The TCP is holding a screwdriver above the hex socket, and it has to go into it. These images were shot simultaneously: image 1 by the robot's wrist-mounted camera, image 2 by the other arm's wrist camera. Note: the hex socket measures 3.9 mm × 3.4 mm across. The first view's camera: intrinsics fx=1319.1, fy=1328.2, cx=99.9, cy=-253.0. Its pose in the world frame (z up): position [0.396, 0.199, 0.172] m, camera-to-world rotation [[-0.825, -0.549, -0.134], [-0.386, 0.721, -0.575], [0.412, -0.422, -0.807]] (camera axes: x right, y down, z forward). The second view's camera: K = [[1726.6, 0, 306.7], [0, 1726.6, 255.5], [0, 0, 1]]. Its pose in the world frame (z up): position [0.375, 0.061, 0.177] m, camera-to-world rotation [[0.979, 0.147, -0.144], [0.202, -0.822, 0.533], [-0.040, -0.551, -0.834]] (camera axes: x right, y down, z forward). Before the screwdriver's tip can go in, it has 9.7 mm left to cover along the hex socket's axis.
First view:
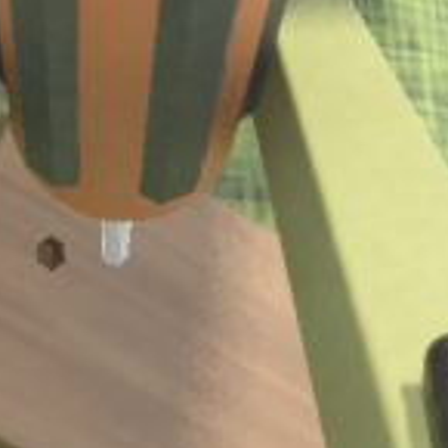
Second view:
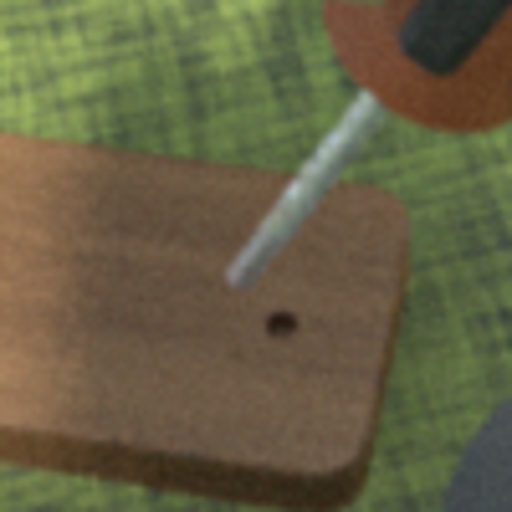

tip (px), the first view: (114, 252)
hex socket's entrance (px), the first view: (51, 253)
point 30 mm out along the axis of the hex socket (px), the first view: (164, 218)
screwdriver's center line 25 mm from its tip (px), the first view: (119, 180)
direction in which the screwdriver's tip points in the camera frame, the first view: [-0.01, 0.59, 0.81]
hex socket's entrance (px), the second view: (281, 324)
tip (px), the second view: (239, 278)
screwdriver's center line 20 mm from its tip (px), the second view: (314, 181)
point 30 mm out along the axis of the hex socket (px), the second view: (265, 158)
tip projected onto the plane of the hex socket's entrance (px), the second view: (245, 326)
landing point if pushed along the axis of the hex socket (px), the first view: (80, 262)
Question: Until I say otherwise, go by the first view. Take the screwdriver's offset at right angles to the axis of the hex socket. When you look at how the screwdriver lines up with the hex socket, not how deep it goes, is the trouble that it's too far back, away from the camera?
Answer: Yes
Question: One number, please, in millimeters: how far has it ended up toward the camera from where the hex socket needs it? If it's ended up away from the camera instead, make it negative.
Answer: -3.4 mm
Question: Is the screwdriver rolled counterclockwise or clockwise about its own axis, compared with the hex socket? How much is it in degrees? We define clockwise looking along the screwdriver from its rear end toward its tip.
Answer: Hard to tell from this view: somewhere between 14 deg clockwise and 16 deg counterclockwise. I'd look again from closer, or from another side.
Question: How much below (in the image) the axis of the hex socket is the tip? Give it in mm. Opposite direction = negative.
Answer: 1.9
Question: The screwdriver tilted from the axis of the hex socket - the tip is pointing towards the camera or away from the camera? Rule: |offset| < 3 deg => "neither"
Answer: away
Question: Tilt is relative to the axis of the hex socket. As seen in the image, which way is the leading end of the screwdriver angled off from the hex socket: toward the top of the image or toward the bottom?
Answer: bottom
